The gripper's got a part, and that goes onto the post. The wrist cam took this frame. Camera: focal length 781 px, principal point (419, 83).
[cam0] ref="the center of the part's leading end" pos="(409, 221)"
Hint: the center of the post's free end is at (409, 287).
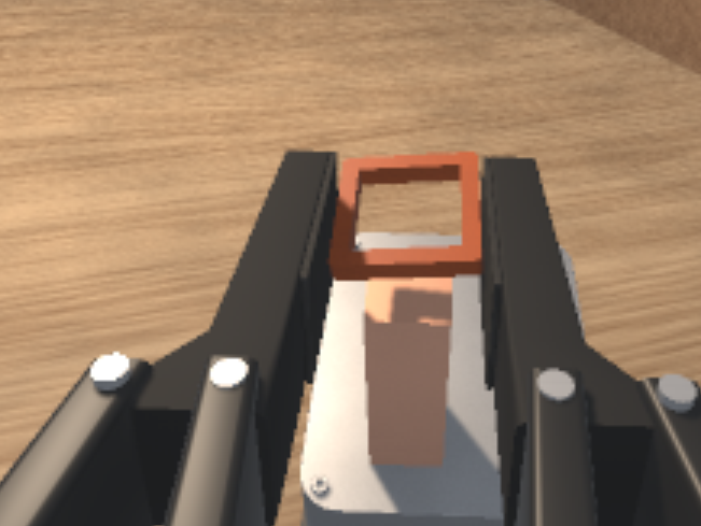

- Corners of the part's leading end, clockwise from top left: (347, 174), (478, 167), (483, 276), (331, 282)
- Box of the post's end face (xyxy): [363, 253, 451, 324]
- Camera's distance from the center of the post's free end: 17.1 cm
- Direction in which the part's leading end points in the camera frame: [0.10, 0.78, 0.62]
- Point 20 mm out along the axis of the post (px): (409, 220)
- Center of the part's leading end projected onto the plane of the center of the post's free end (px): (409, 282)
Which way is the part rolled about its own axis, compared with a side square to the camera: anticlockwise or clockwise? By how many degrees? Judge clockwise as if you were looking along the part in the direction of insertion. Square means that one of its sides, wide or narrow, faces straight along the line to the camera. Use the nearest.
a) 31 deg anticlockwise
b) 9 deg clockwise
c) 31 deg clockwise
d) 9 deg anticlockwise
b
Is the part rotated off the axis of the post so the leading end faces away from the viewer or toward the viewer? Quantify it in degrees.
3 deg away
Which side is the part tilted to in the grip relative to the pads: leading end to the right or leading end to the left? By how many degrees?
Can't tell exactly from this view: somewhere between 5 deg left and 27 deg right. A closer look or another angle would help.
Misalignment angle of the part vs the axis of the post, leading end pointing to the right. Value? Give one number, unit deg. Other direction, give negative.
7
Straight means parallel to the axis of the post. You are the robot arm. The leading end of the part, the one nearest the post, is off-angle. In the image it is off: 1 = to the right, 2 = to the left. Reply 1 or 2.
1
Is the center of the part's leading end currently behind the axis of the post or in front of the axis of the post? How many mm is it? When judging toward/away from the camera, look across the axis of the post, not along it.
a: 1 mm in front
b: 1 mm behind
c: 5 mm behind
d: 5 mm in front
b
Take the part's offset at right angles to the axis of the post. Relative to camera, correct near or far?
Near
